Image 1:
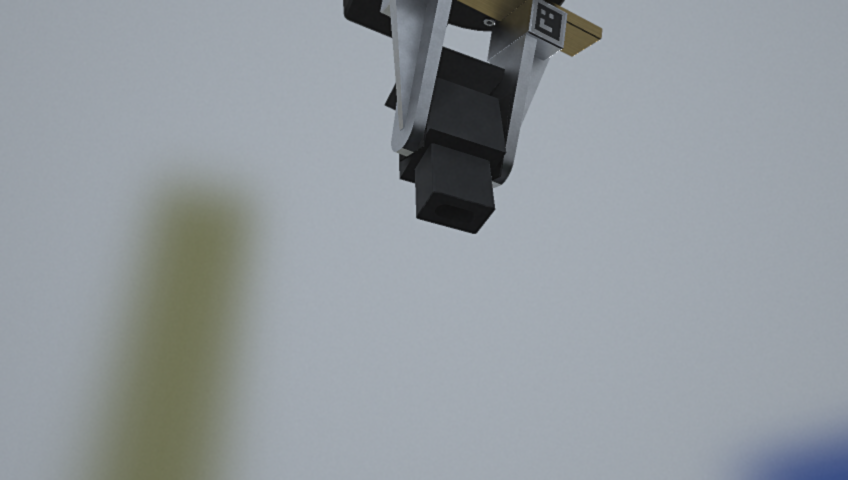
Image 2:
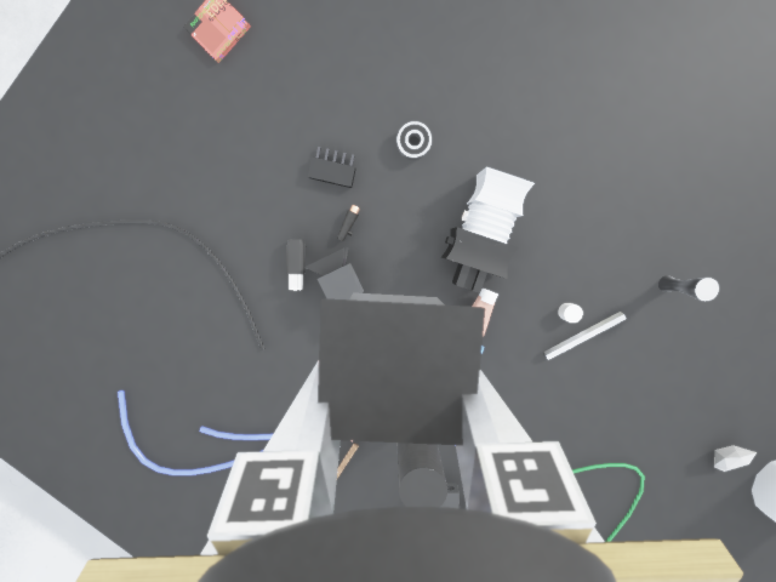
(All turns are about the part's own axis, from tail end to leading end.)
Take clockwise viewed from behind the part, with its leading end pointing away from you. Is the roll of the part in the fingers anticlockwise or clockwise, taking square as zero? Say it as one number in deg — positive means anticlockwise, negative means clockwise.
-5.6
